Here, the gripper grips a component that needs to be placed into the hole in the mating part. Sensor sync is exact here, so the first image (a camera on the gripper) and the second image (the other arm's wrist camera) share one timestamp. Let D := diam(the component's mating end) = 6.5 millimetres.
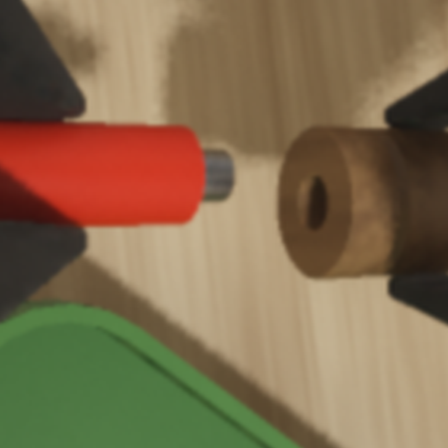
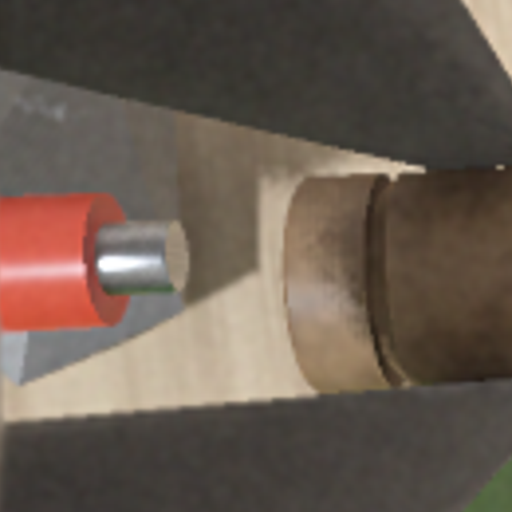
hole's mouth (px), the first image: (312, 203)
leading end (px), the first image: (222, 175)
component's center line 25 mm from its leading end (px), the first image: (13, 173)
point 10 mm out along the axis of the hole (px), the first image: (240, 203)
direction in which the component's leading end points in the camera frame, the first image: [0.74, 0.02, 0.67]
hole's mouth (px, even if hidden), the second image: (313, 285)
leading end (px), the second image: (177, 255)
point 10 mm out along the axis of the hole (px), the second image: (192, 292)
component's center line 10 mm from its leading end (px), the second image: (52, 262)
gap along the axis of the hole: 12 mm
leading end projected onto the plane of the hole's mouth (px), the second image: (316, 247)
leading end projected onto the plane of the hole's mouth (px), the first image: (306, 176)
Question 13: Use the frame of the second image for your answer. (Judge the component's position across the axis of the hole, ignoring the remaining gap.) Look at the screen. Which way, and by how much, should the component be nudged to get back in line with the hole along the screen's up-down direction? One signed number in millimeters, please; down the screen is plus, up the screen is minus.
+3 mm
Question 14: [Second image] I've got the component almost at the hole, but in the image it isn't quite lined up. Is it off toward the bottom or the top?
top
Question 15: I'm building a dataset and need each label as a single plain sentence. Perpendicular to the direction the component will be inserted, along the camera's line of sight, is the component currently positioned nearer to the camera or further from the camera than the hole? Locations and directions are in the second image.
It is positioned further from the camera.
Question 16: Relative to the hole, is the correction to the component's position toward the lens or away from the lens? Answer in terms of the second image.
Toward the lens
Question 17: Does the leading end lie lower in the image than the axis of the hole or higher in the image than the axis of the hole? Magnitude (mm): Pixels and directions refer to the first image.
higher, 3 mm
